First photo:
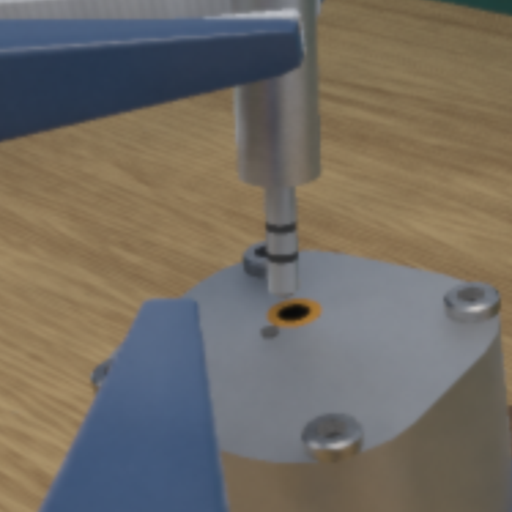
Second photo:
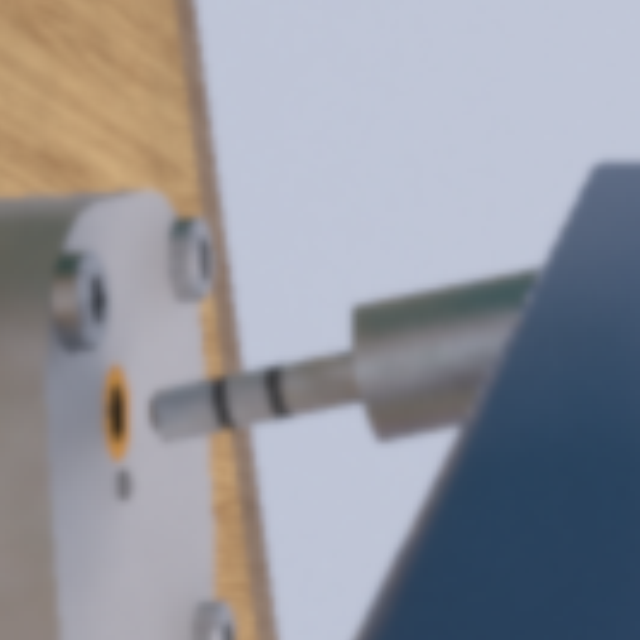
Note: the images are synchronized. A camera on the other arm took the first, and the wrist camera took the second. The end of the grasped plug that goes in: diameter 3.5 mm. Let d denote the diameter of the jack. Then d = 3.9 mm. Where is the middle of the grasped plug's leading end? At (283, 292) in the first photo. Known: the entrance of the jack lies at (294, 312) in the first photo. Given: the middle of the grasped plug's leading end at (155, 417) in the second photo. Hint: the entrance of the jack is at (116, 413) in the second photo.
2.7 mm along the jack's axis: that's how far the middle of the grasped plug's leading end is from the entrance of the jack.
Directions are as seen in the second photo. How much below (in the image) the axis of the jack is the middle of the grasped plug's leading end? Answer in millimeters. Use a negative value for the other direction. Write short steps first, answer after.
Leading end at (155, 417), jack at (116, 413)
Gap along the axis ≈ 2.7 mm
Pushed straight in, it lands at (113, 419)
Its miss has a component of 6.7 px down in the image
Scale that way ≈ 15.63 px/mm
Offset = 6.7 / 15.63 = 0.4 mm
Answer: 0.4

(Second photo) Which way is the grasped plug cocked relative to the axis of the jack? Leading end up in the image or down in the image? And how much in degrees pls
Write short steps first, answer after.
Leading end at (155, 417)
20 mm back along its center line: (460, 354)
If it were straight, that would be at (466, 402)
The difference has a component of 47.6 px up in the image
At about 15.65 px/mm, that's 47.6 / 15.65 = 3.0 mm
Its tail end leans asin(3.0 / 20) = 9° that way, so its leading end points down in the image
Answer: Down, 9 degrees

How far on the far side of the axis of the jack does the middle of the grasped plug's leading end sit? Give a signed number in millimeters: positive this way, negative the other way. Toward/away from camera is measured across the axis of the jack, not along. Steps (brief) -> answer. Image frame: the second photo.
The second photo: leading end at (155, 417), jack at (116, 413)
The first photo: leading end at (283, 292), jack at (294, 312)
Let g be the gap along the axis, d the offset away from the second photo's camera, and s the offset downward in the second photo
s ≈ 0.4 mm
In the second photo it looks 2.4 mm out along the axis: 0.96 g + 0.27 d = 2.4
In the first photo it looks -0.8 mm across the axis (right is positive): 0.68 d - 0.73 s = -0.8
Solving: g = 2.7 mm, d = -0.7 mm
Answer: -0.7
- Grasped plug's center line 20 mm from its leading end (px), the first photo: (277, 120)
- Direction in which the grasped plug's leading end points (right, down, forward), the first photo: [0.04, 0.93, 0.38]
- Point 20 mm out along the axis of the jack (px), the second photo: (426, 397)
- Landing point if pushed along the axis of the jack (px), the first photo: (287, 313)

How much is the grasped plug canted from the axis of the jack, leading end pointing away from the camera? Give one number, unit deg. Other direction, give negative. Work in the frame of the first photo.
-6

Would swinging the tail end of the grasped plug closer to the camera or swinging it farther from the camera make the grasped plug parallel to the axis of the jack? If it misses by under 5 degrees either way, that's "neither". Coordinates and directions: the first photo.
Closer
